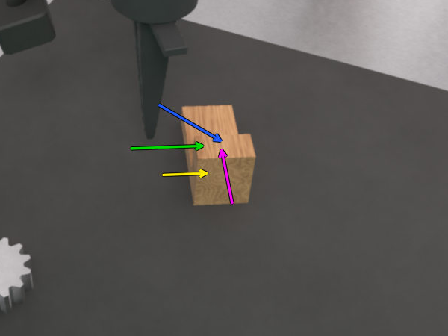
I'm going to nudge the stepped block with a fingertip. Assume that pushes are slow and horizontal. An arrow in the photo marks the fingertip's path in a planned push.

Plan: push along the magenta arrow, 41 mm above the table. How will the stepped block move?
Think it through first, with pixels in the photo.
The push goes from (232, 202) to (221, 150).
In the photo, it goes mostly up.
The center of mass is at (216, 155). Projected to the push's height, it's at (218, 134).
The push's line passes through the center of mass.
Pushing up, through the center of mass, slides it with almost no turn.
Answer: It slides along with almost no turn.
